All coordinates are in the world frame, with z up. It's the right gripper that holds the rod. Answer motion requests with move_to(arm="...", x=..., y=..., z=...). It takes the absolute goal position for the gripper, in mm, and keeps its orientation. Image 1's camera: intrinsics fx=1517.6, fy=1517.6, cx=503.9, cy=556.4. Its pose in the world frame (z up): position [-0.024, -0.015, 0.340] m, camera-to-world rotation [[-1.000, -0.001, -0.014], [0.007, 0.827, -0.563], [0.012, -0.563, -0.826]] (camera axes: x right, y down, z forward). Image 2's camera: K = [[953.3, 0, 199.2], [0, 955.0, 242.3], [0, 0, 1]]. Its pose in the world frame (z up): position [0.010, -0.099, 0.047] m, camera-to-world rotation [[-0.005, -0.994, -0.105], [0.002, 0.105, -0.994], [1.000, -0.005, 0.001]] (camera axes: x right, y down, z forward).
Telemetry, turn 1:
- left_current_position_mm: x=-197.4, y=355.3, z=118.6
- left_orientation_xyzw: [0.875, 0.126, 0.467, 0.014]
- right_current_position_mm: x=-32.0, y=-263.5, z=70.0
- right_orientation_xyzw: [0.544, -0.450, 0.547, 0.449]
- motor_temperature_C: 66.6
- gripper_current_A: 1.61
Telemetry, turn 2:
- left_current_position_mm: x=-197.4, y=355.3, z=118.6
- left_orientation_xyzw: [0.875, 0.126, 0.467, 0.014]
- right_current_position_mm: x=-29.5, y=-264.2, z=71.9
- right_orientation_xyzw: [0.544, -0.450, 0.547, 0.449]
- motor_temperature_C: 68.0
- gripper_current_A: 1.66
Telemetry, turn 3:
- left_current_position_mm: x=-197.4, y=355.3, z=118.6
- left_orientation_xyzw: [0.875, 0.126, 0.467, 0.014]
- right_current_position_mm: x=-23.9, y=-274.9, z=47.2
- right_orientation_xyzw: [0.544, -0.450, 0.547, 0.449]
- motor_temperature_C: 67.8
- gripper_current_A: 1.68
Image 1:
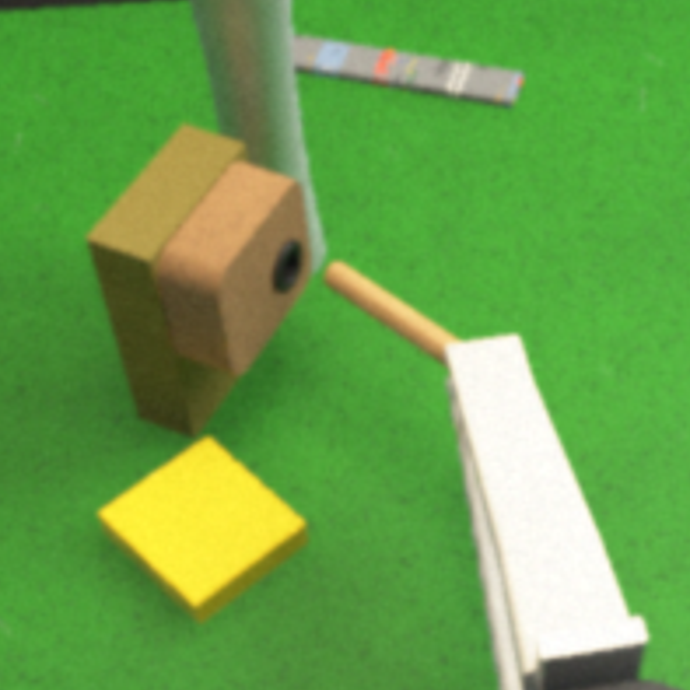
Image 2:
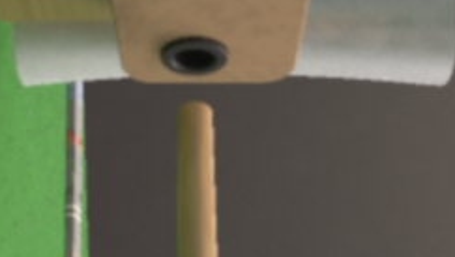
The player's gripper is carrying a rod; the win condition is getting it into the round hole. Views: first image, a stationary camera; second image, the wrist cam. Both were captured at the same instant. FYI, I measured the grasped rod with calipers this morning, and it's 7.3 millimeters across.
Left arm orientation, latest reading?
[0.875, 0.126, 0.467, 0.014]
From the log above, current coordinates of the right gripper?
x=-23.9, y=-274.9, z=47.2
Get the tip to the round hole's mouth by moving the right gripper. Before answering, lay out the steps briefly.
Now at x=-23.9, y=-274.9, z=47.2
Move by x=11.5, y=-2.3, z=0.0
x: -23.9 + 11.5 = -12.4
y: -274.9 - 2.3 = -277.2
z: 47.2 + 0.0 = 47.2
Final answer: move_to(arm="right", x=-12.4, y=-277.2, z=47.2)
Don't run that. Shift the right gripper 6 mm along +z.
move_to(arm="right", x=-23.9, y=-274.9, z=53.2)
